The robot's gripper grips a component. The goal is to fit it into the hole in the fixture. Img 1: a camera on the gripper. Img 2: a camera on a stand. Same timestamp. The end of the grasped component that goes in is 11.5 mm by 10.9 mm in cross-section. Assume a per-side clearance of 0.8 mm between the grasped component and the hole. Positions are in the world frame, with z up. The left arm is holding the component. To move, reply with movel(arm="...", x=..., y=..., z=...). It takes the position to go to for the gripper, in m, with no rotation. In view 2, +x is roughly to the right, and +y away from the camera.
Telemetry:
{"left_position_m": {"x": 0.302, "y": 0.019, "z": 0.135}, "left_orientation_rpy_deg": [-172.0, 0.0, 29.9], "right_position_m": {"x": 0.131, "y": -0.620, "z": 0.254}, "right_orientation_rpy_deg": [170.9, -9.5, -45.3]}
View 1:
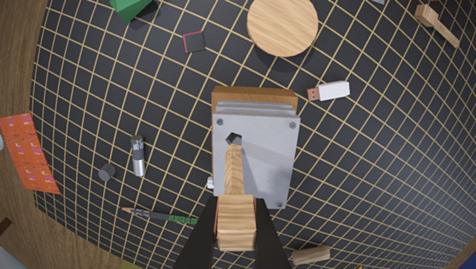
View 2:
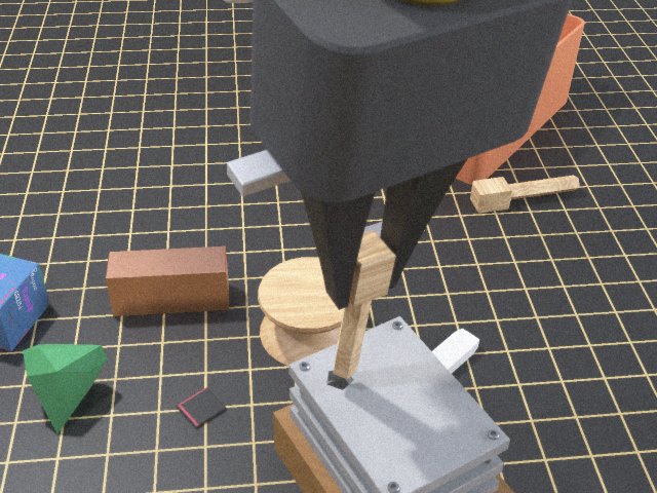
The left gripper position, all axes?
{"x": 0.302, "y": 0.019, "z": 0.135}

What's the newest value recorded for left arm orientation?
[-172.0, 0.0, 29.9]

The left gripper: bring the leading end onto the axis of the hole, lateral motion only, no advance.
movel(arm="left", x=0.300, y=0.022, z=0.135)
